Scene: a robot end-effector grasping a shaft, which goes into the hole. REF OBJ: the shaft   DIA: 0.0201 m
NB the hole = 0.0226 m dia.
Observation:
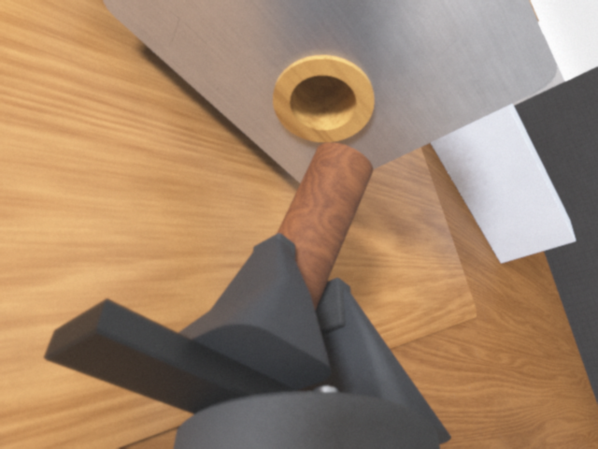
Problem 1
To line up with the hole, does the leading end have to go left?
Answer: Yes
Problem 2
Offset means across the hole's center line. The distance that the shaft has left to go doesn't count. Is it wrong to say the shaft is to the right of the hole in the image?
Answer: No
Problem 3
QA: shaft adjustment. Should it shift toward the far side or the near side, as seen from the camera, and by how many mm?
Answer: Near side, 9.9 mm
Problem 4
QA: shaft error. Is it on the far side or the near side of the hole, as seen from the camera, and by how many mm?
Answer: Far side, 9.9 mm
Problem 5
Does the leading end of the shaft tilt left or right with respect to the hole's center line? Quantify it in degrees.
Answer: 19° right
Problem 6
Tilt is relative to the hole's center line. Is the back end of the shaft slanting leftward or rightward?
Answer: It slants leftward.
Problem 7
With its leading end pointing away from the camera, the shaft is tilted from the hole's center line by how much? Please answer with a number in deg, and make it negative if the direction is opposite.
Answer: -16
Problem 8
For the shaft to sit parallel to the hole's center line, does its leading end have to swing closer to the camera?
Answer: No
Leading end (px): (344, 161)
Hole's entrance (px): (322, 104)
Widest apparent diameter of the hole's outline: 67 px
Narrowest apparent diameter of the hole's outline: 55 px
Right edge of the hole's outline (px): (356, 105)
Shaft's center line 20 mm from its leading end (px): (321, 212)
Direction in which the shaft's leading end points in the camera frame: [0.40, -0.86, 0.32]
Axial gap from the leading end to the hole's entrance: 16.7 mm
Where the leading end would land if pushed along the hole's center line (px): (345, 128)
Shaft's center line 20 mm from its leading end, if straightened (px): (342, 207)
